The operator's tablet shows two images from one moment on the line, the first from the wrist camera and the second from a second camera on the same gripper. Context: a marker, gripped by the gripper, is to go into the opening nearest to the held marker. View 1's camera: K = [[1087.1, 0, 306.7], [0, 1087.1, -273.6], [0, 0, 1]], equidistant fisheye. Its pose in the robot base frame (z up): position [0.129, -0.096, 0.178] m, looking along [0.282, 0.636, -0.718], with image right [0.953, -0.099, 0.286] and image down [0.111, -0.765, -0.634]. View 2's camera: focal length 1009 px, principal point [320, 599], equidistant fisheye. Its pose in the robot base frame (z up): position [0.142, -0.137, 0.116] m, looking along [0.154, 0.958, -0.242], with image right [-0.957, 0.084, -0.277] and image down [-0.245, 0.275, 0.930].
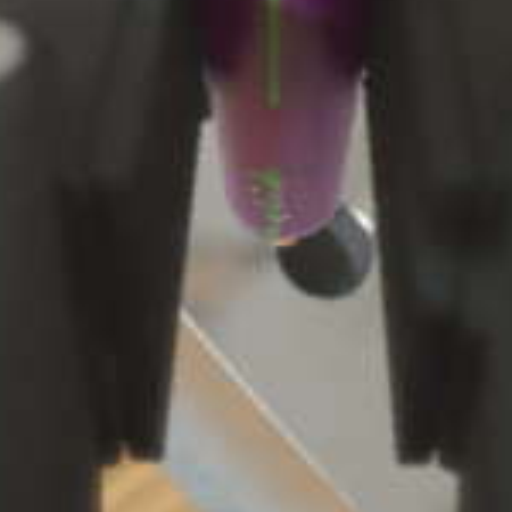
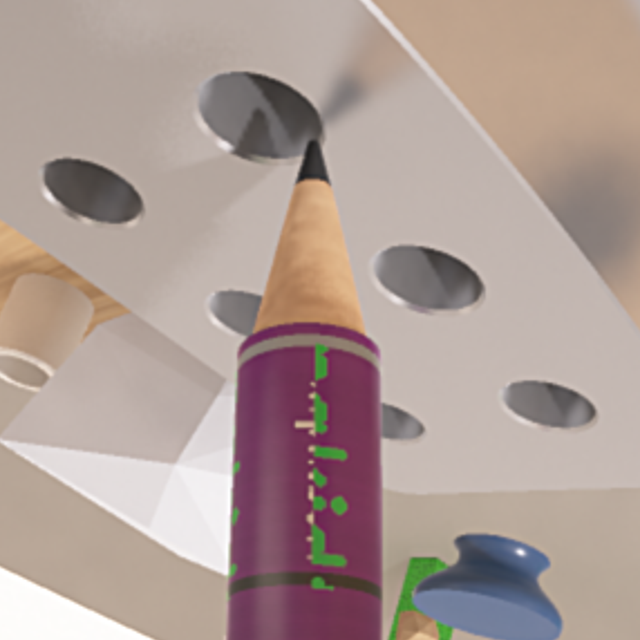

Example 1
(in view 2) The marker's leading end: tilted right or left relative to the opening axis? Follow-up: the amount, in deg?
left, 15.1°
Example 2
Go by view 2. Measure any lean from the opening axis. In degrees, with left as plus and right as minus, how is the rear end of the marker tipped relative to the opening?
-15.1°
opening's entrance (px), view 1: [326, 249]
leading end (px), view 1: [282, 243]
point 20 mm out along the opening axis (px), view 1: [387, 203]
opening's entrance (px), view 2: [257, 120]
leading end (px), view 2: [313, 143]
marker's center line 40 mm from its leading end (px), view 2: [304, 580]
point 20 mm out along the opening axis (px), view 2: [182, 297]
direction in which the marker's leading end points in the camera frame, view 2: [0.01, -0.97, 0.23]
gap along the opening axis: 0.13 cm
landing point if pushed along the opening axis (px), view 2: [317, 132]
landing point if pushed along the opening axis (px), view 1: [279, 246]
